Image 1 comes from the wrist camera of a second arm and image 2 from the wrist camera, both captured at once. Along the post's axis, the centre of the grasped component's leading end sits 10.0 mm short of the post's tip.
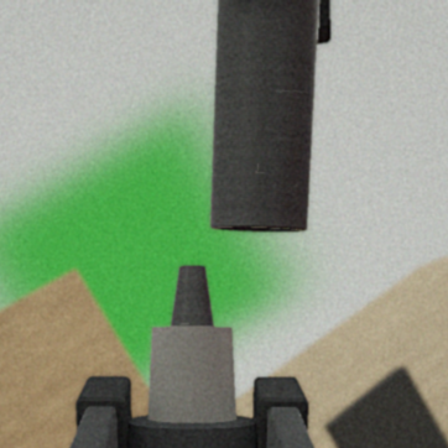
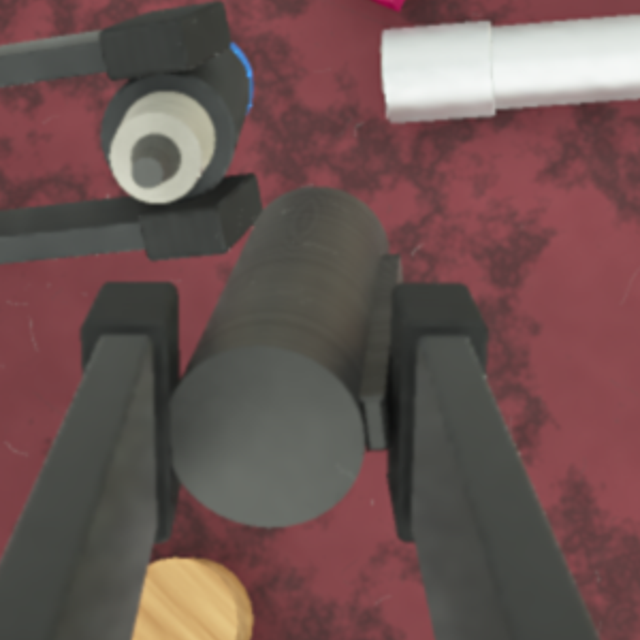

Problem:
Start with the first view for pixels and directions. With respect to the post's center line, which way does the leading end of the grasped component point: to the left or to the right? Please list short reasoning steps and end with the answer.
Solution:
Leading end at [258, 230]
30 mm back along its center line: [264, 78]
If it were straight, that would be at [259, 82]
The difference has a component of 5.2 px to the right
At about 4.94 px/mm, that's 5.2 / 4.94 = 1.1 mm
Its back end leans asin(1.1 / 30) = 2° that way, so its leading end points to the left
Answer: Left
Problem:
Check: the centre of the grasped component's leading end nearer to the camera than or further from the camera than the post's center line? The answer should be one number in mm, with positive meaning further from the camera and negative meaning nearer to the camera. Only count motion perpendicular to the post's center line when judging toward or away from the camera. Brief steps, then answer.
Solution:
The first view: leading end at [258, 230], post at [192, 266]
The second view: leading end at [318, 254], post at [147, 173]
Let g be the gap along the axis, d the offset away from the first view's camera, and s the offset to the right in the first view
s ≈ 12.5 mm
In the first view it looks 7.4 mm out along the axis: 0.99 g - 0.11 d + 0.01 s = 7.4
In the second view it looks 26.5 mm across the axis (right is positive): 0.78 d + 0.63 s = 26.5
Solving: g = 10.0 mm, d = 23.9 mm
Answer: 23.9
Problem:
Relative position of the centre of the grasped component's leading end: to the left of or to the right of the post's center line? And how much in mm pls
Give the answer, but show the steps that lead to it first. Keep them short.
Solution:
Leading end at [258, 230], post at [192, 266]
Gap along the axis ≈ 10.0 mm
Pushed straight on, it lands at [258, 278]
Its miss has a component of 65.3 px to the right
Scale that way ≈ 5.23 px/mm
Offset = 65.3 / 5.23 = 12.5 mm
Answer: Right, 12.5 mm
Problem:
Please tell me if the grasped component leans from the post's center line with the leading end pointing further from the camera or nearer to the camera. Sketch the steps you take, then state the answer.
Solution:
Leading end at [258, 230]
30 mm back along its center line: [264, 78]
If it were straight, that would be at [259, 82]
The difference has a component of 5.3 px nearer to the camera
At about 1.78 px/mm, that's 5.3 / 1.78 = 3.0 mm
Its back end leans asin(3.0 / 30) = 6° that way, so its leading end points further from the camera
Answer: Further
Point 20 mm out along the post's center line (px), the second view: [127, 206]
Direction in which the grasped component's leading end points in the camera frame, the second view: [0.09, -0.34, 0.94]
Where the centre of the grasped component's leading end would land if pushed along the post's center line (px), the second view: [318, 235]
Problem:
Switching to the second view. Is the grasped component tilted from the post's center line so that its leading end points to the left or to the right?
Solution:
Right
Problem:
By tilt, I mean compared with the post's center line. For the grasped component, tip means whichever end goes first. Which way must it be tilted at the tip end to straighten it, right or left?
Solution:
left
